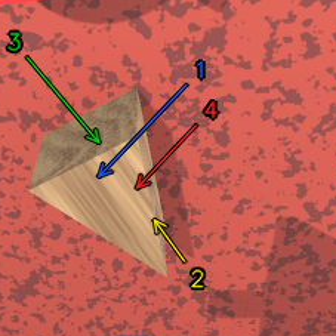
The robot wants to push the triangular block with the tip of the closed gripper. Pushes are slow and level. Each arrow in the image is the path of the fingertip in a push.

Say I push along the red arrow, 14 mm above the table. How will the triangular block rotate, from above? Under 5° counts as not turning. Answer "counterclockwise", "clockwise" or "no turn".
clockwise
